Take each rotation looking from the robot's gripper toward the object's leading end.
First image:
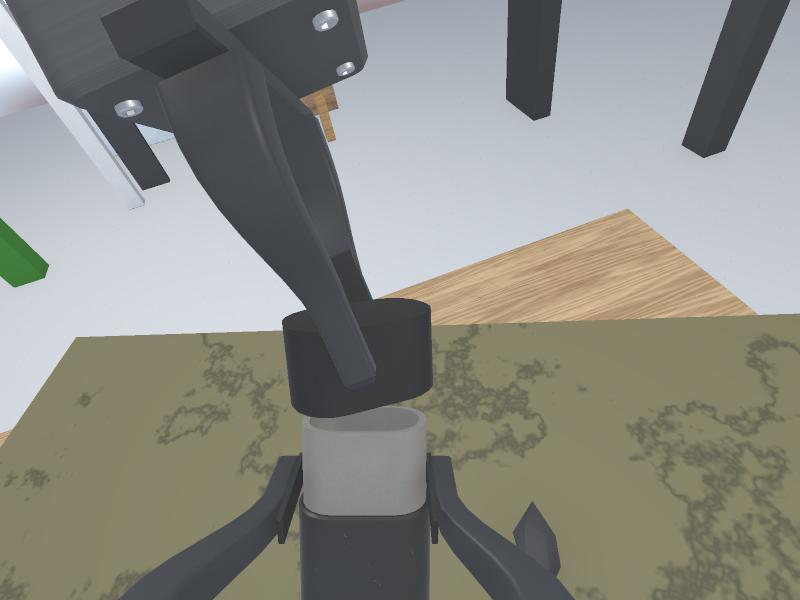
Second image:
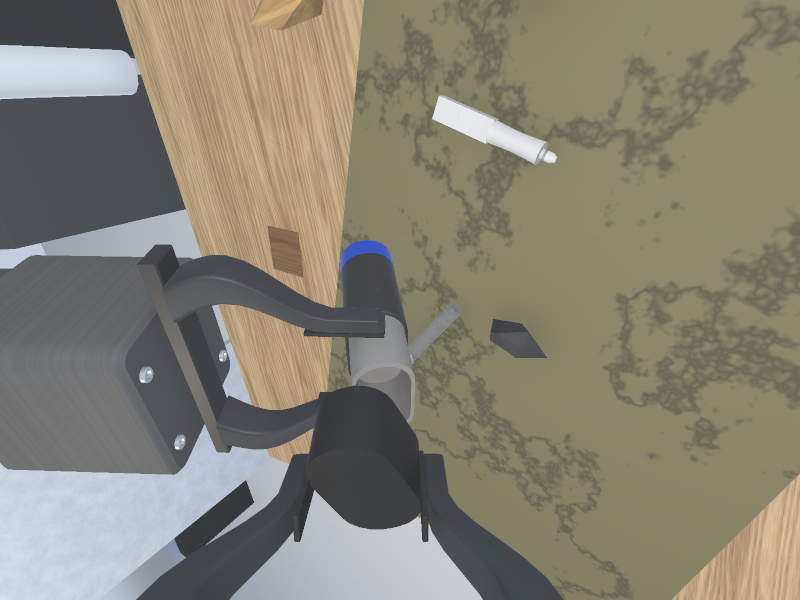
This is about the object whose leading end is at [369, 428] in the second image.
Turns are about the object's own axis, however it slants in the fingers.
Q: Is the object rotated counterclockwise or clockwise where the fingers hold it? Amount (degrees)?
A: counterclockwise, 25°

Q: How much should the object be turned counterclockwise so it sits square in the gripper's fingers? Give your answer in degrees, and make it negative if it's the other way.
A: -25
